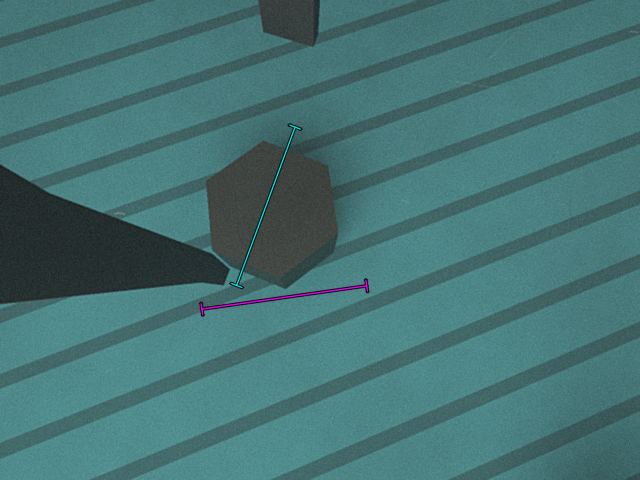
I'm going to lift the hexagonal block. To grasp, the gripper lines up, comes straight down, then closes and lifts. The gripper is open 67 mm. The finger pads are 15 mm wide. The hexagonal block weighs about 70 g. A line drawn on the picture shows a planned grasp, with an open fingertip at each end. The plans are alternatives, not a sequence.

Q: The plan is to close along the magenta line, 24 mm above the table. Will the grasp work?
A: No

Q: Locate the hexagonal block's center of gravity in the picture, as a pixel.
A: [275, 219]

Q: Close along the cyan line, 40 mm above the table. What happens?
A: The fingers miss it, and close on air.
